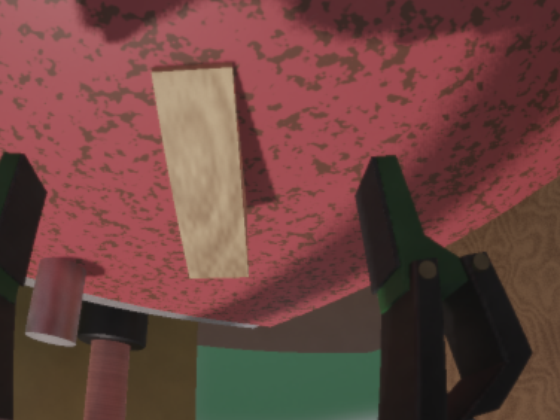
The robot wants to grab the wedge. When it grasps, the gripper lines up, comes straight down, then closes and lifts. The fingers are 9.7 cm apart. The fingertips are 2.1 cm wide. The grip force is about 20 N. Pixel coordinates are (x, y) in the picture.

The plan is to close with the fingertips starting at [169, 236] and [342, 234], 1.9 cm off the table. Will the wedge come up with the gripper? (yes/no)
yes
